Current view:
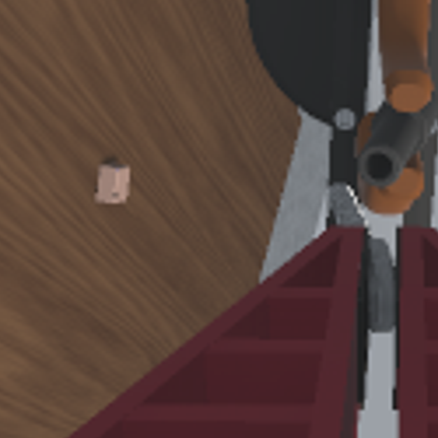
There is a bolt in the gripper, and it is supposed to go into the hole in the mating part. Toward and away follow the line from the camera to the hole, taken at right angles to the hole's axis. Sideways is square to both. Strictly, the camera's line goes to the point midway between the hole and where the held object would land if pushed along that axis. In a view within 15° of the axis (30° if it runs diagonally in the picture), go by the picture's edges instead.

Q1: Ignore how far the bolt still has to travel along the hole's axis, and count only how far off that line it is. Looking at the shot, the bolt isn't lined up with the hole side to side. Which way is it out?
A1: Left
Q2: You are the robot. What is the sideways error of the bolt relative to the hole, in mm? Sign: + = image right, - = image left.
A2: -3.2 mm
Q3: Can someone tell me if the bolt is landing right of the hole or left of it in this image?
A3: It's landing left of it.
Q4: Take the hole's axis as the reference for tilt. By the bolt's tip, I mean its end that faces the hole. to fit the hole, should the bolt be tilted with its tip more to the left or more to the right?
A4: right
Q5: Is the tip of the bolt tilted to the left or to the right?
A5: The tip is tilted to the left.
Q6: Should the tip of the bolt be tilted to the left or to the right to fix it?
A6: The tip should be tilted to the right.
